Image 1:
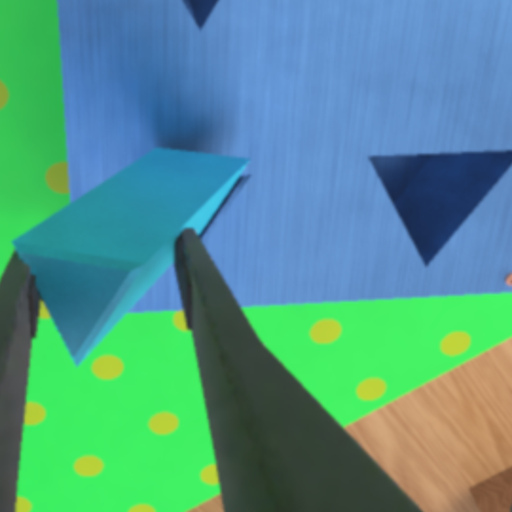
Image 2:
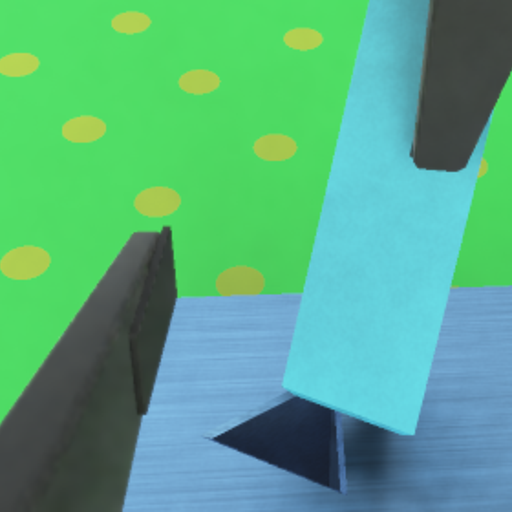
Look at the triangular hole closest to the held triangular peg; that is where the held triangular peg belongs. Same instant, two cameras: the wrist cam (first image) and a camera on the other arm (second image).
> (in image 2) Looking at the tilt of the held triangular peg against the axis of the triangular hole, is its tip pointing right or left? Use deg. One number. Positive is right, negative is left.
-11

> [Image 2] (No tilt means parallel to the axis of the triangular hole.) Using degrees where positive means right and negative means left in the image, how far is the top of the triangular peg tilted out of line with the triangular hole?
11°

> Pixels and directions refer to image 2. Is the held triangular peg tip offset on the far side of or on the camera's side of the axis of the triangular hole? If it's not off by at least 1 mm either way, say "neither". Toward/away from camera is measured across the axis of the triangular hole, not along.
neither

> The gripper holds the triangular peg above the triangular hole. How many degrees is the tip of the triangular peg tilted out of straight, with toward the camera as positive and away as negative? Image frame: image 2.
+26°

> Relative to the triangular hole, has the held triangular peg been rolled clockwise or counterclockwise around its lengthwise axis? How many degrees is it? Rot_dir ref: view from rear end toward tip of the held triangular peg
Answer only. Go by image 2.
0°

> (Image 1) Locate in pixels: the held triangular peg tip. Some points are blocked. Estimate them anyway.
(202, 179)

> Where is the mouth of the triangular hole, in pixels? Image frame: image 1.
(196, 204)

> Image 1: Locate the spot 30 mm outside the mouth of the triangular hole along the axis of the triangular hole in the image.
(212, 270)

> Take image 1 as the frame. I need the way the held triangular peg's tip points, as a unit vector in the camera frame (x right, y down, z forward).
[0.35, -0.23, 0.91]

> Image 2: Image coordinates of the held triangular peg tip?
(361, 404)

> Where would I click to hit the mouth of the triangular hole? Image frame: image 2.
(295, 430)

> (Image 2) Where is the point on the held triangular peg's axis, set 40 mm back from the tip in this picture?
(413, 185)

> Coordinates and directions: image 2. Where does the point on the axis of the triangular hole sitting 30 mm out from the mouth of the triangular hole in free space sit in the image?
(296, 309)

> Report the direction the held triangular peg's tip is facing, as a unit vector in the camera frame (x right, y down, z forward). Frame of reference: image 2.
[-0.23, 0.96, 0.16]

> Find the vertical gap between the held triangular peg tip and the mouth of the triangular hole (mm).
6.7 mm

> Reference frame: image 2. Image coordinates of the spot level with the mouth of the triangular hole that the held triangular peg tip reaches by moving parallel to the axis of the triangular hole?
(359, 429)

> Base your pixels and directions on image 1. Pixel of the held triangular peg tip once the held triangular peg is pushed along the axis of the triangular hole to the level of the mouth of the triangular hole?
(199, 166)

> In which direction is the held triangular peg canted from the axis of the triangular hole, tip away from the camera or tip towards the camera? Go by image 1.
away
